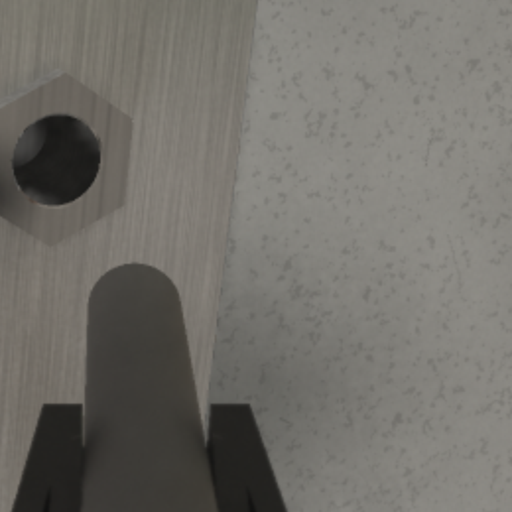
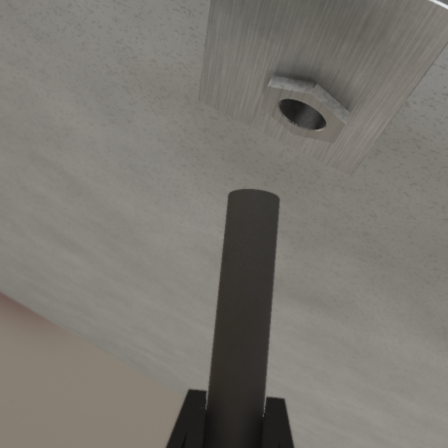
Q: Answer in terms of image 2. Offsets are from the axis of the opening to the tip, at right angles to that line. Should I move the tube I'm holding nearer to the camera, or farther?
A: I should move it farther.

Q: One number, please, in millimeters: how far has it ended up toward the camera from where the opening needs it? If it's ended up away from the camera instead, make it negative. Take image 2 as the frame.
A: +11.1 mm

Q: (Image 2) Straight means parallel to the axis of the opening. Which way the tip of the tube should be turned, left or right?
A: It should be turned to the right.
